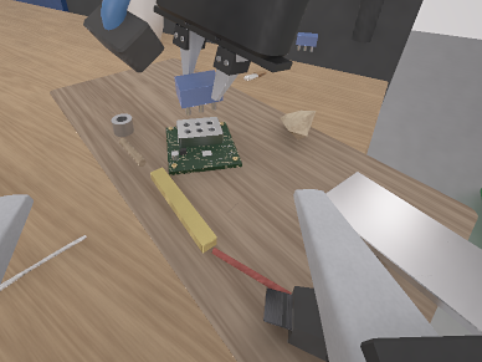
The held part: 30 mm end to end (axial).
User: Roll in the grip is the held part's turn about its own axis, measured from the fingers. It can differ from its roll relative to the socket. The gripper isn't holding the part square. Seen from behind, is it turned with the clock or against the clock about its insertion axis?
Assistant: It's turned with the clock.

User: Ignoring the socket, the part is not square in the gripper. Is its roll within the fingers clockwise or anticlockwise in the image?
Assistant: Clockwise

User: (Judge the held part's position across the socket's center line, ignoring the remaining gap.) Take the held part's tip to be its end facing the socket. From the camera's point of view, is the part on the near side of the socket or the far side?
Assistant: The near side.

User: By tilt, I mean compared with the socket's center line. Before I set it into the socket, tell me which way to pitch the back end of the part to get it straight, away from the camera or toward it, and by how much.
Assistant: Away from the camera by 5.5°

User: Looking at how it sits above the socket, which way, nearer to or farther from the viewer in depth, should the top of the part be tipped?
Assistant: Away from the viewer
